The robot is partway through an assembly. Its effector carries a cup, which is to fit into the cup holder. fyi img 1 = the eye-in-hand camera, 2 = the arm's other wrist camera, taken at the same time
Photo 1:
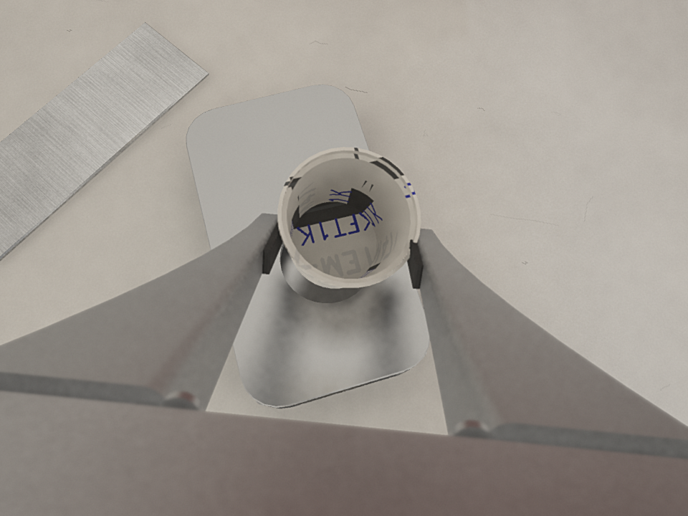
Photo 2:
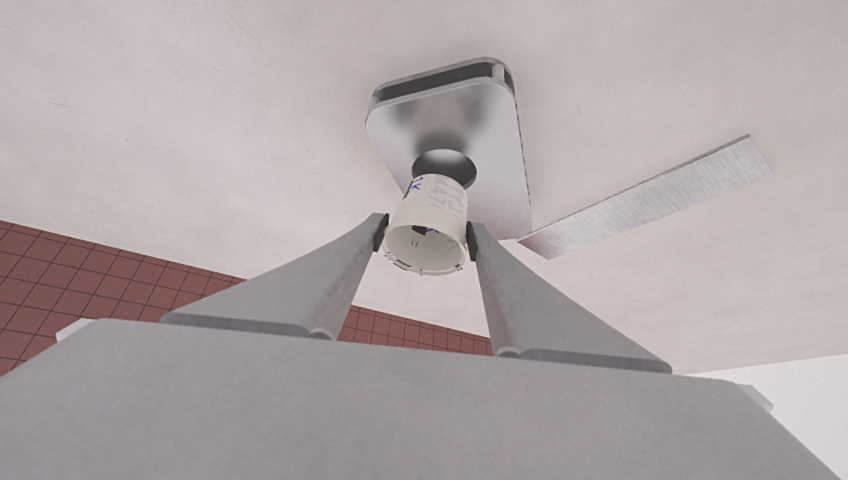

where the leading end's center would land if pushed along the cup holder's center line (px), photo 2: (439, 173)
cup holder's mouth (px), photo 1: (326, 257)
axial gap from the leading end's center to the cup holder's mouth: 16.1 mm
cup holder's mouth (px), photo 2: (443, 173)
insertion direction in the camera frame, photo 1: [-0.02, 0.30, 0.95]
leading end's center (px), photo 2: (437, 197)
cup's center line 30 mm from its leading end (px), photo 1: (347, 219)
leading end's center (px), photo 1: (334, 243)
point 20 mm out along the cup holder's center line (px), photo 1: (326, 239)
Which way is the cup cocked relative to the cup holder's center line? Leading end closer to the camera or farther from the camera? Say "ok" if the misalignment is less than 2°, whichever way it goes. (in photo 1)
farther
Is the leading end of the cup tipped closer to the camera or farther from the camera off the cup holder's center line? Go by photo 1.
farther
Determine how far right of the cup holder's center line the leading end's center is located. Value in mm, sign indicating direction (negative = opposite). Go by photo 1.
+2.5
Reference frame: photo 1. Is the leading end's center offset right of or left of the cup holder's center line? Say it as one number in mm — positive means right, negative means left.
+2.5
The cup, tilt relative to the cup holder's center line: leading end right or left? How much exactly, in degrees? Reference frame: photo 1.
left, 7.0°
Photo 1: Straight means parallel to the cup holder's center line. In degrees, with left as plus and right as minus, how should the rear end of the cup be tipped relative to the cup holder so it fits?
+7.0°
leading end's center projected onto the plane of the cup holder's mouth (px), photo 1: (333, 257)
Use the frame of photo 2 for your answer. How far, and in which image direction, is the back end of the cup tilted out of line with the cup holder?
7.2° to the left
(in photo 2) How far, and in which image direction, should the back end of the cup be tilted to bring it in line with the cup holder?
7.2° to the right
